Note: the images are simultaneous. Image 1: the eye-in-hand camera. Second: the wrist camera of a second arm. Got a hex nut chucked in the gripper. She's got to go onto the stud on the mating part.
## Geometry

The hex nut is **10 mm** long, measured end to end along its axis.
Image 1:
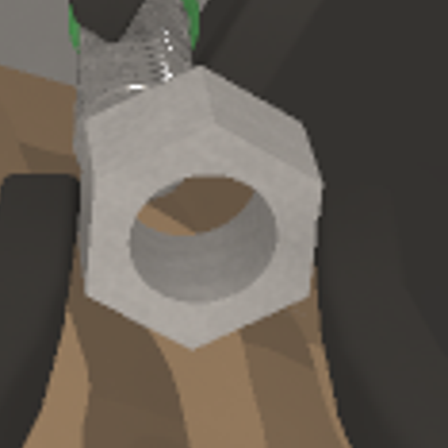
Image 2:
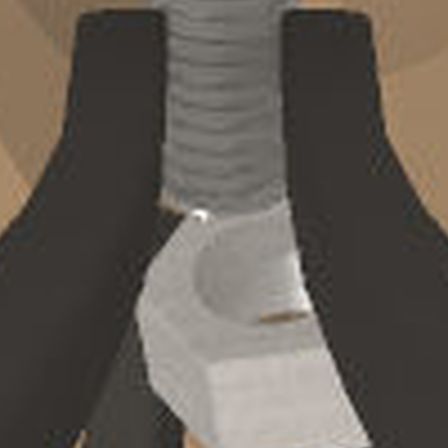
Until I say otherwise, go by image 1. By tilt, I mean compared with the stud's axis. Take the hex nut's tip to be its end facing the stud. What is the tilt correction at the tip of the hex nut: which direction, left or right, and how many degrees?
Right, 5°

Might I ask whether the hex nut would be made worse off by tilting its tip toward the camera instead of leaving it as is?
Yes

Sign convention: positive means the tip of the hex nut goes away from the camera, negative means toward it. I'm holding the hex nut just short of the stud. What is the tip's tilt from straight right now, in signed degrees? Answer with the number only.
-8

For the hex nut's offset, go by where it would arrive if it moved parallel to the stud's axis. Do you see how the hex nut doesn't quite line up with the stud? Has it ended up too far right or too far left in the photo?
It's ended up too far right.

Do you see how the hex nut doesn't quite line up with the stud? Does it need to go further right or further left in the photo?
It needs to go further left.
